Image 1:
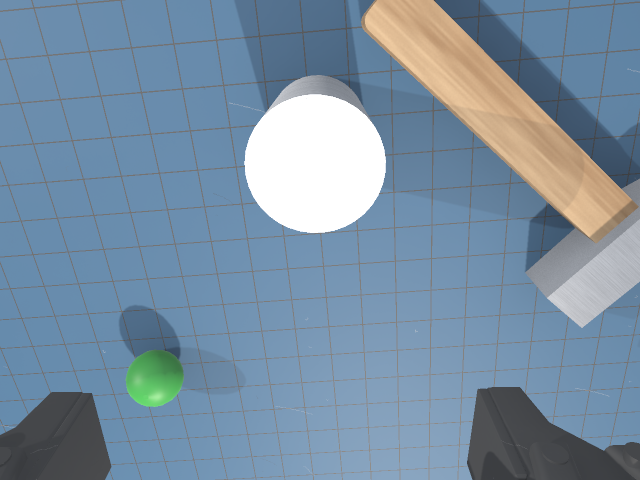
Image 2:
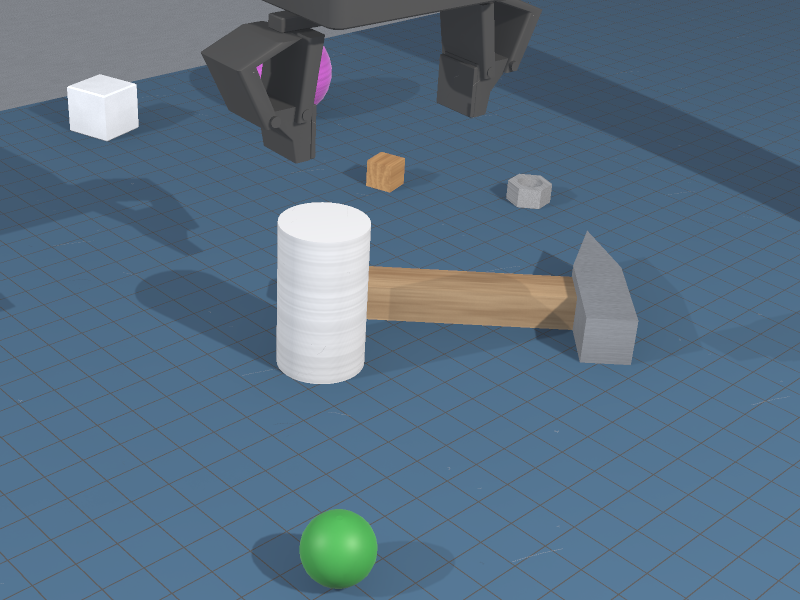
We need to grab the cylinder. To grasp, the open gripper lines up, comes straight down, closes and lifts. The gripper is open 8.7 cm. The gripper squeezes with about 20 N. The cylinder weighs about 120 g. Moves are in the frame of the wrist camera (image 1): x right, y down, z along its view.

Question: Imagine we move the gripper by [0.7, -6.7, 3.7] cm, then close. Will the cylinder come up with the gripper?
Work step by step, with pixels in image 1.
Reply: Open fingertips: [178, 171] and [454, 167]
Their height above the table: 8.4 cm
Way in: clear.
Between the pads: nothing. They close 0.4 cm short of it.
Answer: No

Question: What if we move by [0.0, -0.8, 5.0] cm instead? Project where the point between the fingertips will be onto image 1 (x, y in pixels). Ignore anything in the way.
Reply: [296, 347]

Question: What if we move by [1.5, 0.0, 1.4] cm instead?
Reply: [345, 406]

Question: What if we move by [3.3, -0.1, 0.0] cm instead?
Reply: [425, 424]

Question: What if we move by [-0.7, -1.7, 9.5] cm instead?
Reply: [286, 303]

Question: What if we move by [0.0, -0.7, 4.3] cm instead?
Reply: [296, 354]
